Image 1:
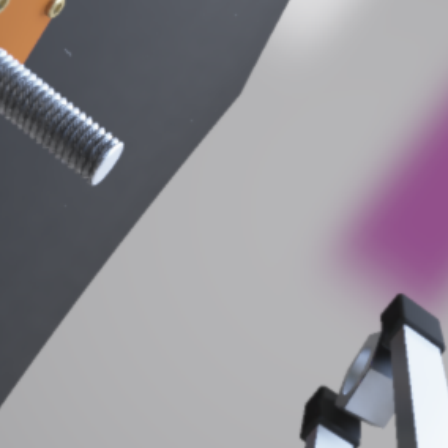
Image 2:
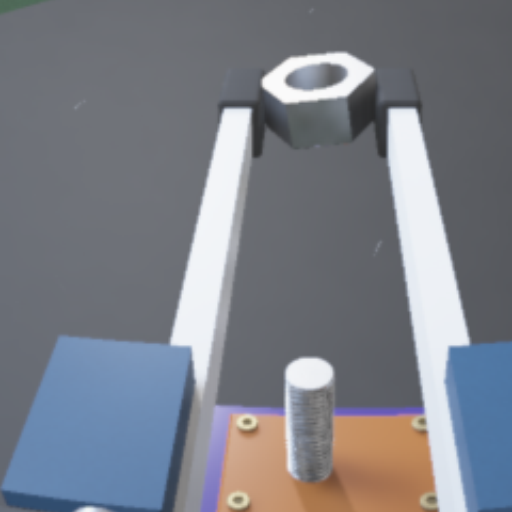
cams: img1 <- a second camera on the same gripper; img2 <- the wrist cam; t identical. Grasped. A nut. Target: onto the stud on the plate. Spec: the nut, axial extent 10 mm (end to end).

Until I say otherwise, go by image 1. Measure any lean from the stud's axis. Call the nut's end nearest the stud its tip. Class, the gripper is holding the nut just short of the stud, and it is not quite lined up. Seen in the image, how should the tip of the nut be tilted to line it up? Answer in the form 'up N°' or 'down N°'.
up 7°

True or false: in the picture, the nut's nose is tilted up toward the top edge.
False

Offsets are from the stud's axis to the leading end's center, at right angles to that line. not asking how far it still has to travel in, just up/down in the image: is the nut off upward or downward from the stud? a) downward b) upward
a

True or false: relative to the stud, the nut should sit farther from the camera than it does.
True

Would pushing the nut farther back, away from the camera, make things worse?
No

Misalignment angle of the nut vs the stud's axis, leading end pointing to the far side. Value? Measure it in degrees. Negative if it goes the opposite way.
4

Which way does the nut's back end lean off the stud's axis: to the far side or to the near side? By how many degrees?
Near side, 4°
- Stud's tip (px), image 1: (108, 164)
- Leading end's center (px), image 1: (357, 369)
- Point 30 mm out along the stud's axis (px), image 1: (215, 245)
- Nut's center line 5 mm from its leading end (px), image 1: (376, 379)
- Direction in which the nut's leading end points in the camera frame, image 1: [-0.87, -0.49, -0.10]
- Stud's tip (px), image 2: (309, 372)
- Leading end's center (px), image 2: (323, 122)
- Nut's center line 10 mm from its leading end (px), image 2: (316, 77)
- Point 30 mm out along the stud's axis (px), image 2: (308, 279)
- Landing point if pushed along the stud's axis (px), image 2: (322, 382)
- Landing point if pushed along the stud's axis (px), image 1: (95, 178)

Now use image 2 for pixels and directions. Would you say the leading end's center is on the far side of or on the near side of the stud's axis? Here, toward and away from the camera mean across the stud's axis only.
Near side

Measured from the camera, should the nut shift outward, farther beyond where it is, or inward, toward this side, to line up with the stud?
Outward
